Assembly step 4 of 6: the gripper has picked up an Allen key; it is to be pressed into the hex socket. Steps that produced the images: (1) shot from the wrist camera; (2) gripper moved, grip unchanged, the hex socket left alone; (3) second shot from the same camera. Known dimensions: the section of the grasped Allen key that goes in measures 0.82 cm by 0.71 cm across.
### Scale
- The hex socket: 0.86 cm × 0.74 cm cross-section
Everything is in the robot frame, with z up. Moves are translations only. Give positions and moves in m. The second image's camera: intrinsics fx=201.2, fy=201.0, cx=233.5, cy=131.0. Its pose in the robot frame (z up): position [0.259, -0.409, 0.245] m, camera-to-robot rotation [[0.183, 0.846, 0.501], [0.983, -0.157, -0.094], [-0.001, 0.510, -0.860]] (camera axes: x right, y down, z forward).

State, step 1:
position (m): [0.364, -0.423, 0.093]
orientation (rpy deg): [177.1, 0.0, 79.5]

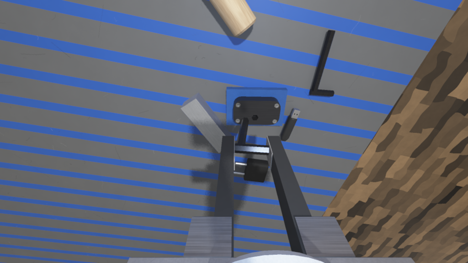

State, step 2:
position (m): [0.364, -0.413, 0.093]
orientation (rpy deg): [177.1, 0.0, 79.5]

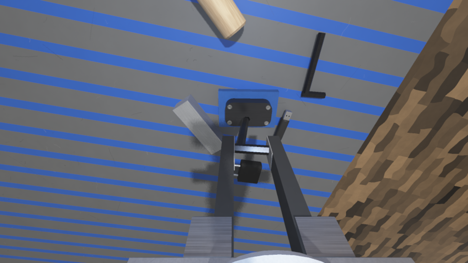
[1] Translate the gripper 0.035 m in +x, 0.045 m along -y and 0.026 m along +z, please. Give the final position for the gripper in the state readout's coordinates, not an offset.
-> [0.399, -0.458, 0.119]
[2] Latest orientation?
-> [177.1, 0.0, 79.5]
